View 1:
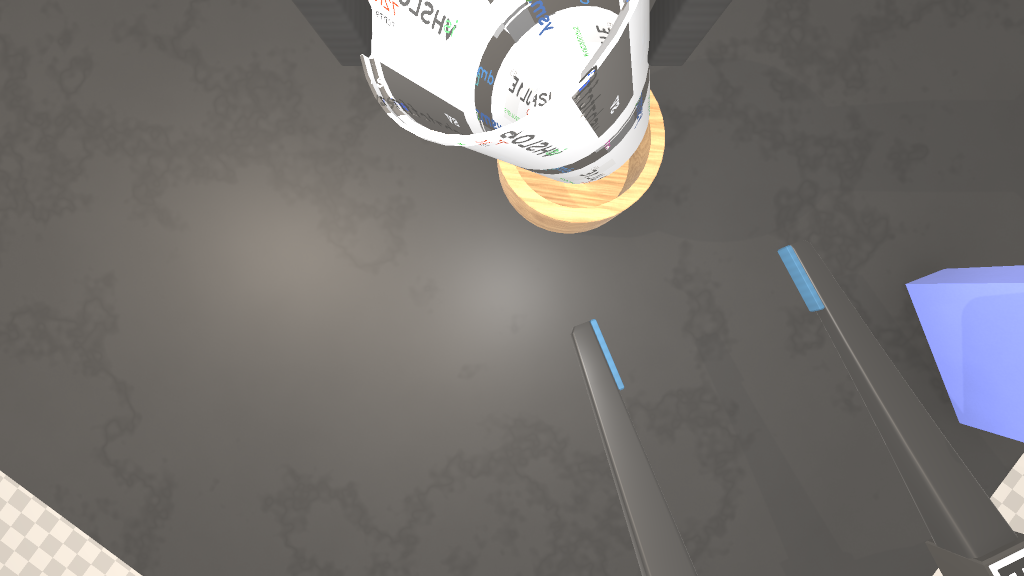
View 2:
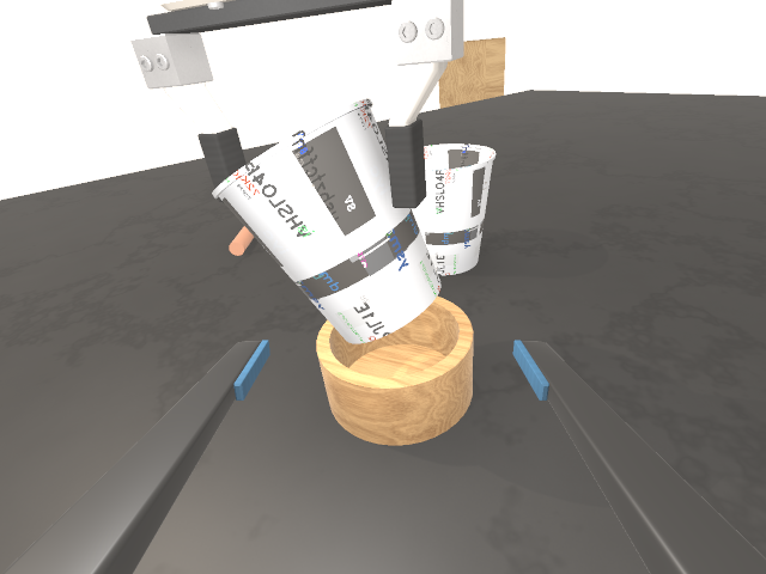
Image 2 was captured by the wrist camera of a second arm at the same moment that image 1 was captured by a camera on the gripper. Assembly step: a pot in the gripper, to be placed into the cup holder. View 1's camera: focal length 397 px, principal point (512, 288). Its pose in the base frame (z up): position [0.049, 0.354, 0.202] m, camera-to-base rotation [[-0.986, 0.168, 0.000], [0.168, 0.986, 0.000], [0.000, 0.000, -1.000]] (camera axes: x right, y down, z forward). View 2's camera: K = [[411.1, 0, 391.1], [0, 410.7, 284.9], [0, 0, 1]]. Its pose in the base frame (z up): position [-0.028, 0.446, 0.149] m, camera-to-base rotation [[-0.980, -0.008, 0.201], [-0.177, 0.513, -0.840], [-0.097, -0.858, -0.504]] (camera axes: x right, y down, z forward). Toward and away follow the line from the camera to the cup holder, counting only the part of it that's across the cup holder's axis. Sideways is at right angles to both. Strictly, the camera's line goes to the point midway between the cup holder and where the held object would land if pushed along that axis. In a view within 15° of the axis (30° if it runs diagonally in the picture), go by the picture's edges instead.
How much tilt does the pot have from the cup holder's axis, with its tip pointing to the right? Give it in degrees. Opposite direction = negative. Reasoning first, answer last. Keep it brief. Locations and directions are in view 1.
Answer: Tip at (583, 119)
50 mm back along its center line: (533, 50)
If it were straight, that would be at (616, 41)
The difference has a component of 74.1 px to the left
At about 3.63 px/mm, that's 74.1 / 3.63 = 20.4 mm
Its top leans asin(20.4 / 50) = 24° that way, so its tip points to the right
Answer: 24

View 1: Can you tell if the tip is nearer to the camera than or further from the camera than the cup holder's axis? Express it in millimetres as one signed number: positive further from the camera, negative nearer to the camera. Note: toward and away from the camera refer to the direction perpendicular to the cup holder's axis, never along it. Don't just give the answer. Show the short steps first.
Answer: View 1: tip at (583, 119), cup holder at (580, 137)
View 2: tip at (391, 308), cup holder at (393, 331)
Let g be the gap along the axis, d the offset away from view 1's camera, and s the offset to the right in view 1
s ≈ -1.7 mm
In view 1 it looks 6.2 mm out along the axis: 0.39 g + 0.92 d + 0.01 s = 6.2
In view 2 it looks 10.6 mm out along the axis: 0.8 g + 0.41 d - 0.44 s = 10.6
Solving: g = 11.3 mm, d = 2.0 mm
Answer: 2.0
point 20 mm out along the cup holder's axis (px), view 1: (589, 116)
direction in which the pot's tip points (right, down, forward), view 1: [0.44, 0.01, 0.90]
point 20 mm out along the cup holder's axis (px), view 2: (389, 294)
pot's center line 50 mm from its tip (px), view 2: (332, 212)
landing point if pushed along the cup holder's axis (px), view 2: (394, 327)
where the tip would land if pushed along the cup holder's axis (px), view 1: (578, 131)

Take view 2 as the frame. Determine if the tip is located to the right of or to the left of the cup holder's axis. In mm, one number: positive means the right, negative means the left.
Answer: 0.3

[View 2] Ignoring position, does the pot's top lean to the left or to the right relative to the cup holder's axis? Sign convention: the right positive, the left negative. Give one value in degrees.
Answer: -24
